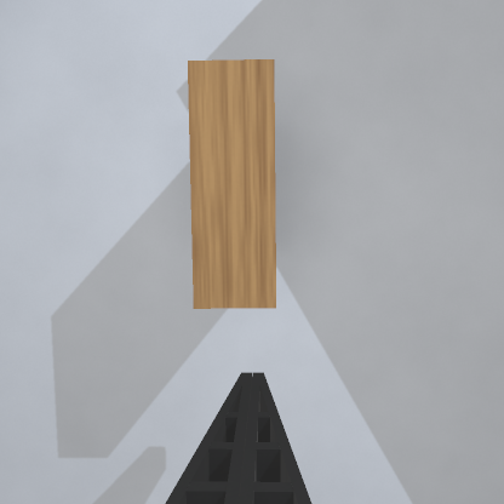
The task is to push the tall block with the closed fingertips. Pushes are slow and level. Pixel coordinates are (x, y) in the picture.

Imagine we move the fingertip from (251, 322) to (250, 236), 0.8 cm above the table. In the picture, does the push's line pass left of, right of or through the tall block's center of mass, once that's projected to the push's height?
Through it

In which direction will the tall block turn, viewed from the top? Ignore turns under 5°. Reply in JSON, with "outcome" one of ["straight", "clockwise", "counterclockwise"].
{"outcome": "straight"}
